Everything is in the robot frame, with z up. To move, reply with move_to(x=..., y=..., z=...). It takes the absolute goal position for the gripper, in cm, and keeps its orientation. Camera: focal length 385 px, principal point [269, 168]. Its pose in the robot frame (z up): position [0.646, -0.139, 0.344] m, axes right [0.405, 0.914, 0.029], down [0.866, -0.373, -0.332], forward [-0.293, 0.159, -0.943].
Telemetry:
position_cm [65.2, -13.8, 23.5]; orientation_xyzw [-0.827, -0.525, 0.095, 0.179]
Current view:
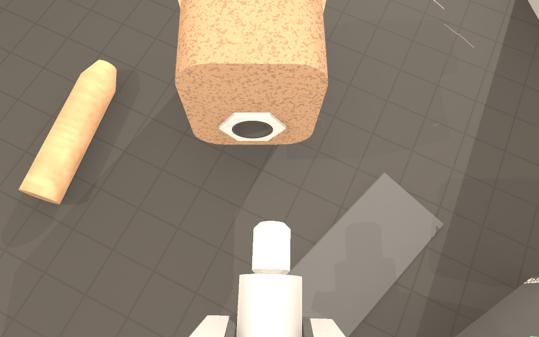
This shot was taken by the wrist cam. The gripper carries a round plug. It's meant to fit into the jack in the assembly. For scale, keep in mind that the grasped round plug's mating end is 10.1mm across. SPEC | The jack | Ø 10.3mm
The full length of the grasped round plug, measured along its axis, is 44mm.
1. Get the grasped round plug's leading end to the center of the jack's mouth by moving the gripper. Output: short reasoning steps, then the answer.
Now at [65.2, -13.8, 23.5]
Move by [-2.7, 0.6, 0.2]
x: 65.2 - 2.7 = 62.5
y: -13.8 + 0.6 = -13.2
z: 23.5 + 0.2 = 23.7
So: move_to(x=62.5, y=-13.2, z=23.7)
